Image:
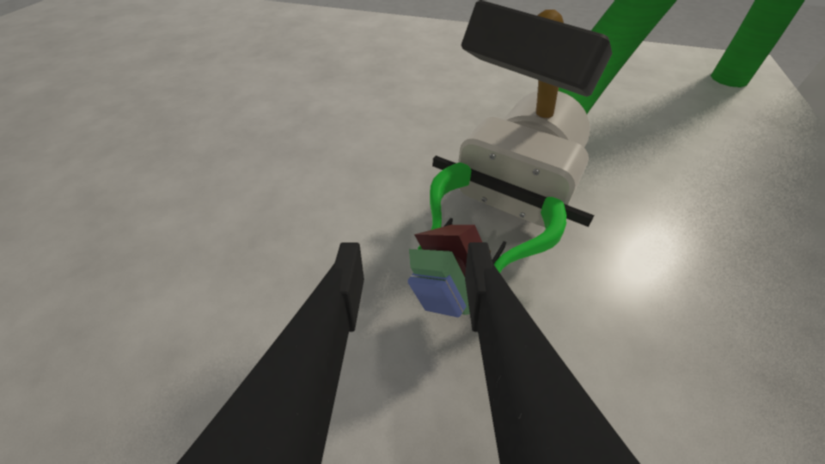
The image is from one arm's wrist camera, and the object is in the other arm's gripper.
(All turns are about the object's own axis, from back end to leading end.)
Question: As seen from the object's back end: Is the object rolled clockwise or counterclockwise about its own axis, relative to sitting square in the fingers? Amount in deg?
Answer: 30 degrees clockwise
